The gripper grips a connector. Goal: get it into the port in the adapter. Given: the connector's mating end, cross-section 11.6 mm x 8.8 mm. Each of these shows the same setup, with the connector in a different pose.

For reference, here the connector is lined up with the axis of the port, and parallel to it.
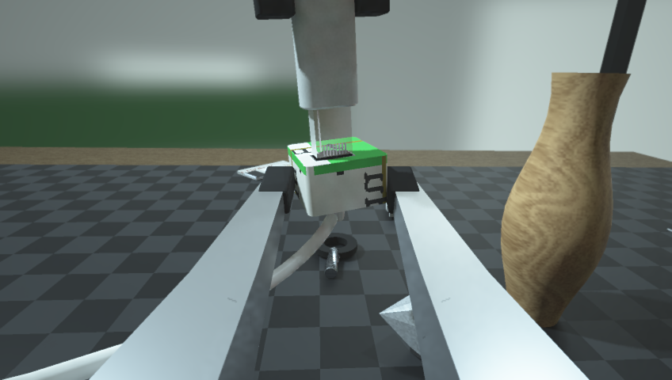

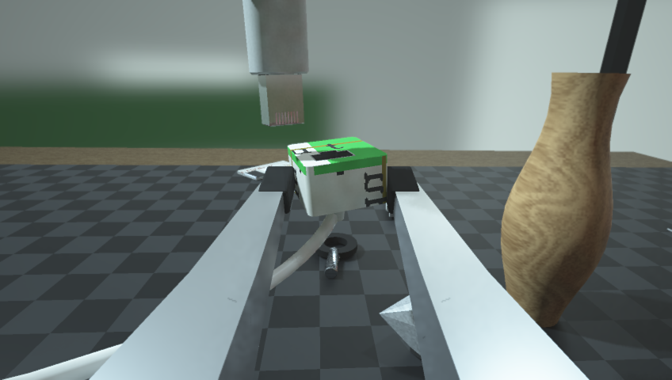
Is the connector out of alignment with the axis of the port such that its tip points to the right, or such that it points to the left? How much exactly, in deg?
left, 3°
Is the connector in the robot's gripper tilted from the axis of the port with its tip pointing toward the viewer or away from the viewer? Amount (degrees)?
toward, 2°
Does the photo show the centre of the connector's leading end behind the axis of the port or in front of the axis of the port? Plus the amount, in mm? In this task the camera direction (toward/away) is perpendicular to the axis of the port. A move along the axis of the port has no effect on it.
behind, 4.5 mm
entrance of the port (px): (332, 155)
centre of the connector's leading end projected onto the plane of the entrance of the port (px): (286, 155)
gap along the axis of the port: 10.5 mm
